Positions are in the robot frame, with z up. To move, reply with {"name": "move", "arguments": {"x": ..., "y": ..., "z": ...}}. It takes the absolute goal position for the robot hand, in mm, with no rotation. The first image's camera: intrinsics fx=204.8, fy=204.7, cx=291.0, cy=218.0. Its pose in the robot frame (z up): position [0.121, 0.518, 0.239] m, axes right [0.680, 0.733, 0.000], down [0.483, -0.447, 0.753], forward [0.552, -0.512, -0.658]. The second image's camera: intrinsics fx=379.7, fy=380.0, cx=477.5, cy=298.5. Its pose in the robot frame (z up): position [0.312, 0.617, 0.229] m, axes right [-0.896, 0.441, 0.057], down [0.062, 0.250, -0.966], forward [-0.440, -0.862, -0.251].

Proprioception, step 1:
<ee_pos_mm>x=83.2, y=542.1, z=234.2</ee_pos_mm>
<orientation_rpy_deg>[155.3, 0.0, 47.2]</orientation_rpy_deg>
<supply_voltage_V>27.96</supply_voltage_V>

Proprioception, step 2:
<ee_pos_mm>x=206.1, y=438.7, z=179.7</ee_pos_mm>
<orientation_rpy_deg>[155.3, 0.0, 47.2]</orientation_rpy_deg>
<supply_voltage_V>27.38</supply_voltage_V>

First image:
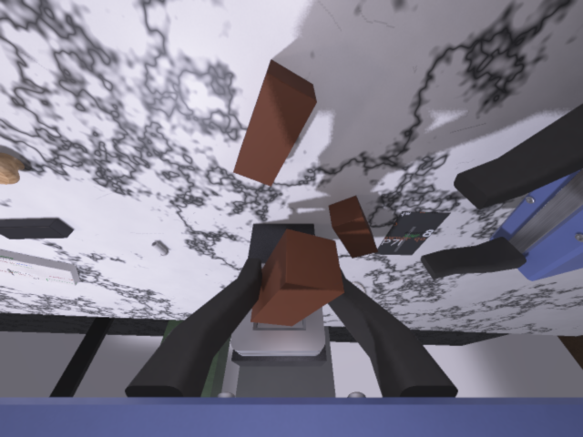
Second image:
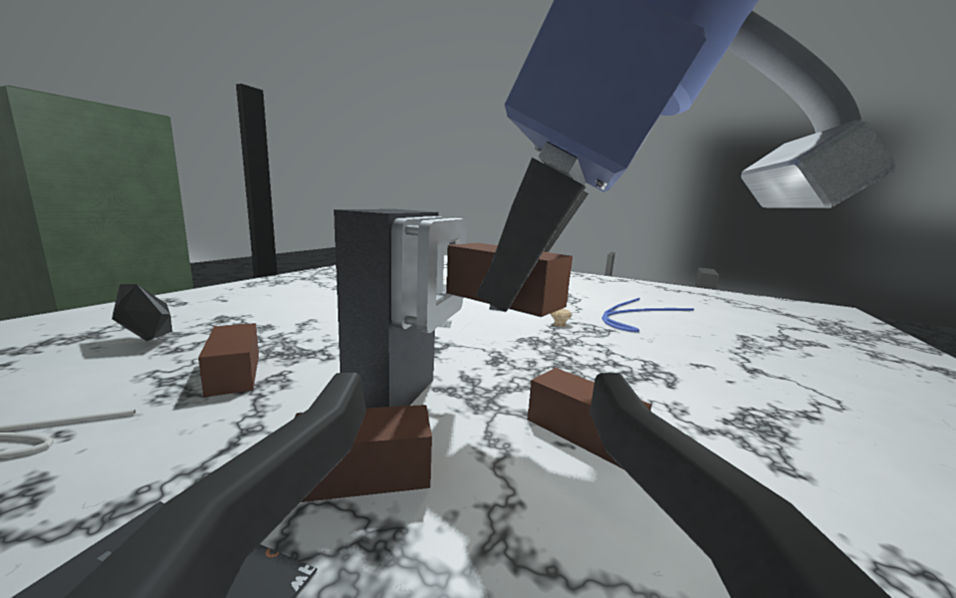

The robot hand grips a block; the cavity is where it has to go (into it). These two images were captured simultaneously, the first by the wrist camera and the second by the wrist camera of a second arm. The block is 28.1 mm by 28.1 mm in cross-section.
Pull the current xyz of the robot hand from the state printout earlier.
x=206.1, y=438.7, z=179.7
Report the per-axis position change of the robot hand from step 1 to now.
x=122.9, y=-103.4, z=-54.5
